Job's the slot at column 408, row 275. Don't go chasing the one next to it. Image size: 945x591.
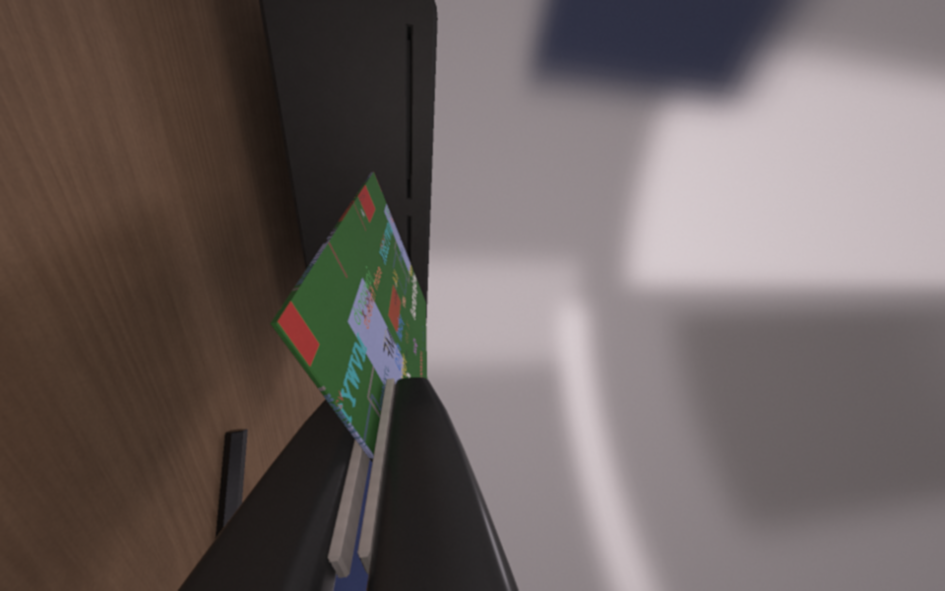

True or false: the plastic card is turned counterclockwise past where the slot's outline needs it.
True

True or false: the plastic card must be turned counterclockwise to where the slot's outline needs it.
False

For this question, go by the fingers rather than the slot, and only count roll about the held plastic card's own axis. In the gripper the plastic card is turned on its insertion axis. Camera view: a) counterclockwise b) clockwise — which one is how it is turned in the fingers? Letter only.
a

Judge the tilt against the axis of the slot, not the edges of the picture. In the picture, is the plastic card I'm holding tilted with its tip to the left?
No

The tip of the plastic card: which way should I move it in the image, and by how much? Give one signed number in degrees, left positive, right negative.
2°

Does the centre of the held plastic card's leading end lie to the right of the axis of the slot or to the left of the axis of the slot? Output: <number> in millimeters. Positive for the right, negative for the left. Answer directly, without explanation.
-2.7

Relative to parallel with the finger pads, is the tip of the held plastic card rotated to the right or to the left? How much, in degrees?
1° left

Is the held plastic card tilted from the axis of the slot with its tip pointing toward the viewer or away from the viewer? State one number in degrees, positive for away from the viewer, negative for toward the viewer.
0

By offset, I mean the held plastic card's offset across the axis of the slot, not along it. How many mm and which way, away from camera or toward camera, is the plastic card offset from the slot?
22.3 mm toward the camera.

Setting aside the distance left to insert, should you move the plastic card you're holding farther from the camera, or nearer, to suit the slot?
Farther
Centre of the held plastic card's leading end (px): [401, 245]
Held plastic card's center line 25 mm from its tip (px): [397, 275]
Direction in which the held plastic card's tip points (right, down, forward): [-0.13, -0.51, 0.85]
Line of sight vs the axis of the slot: 28°
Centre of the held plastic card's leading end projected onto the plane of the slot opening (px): [402, 228]
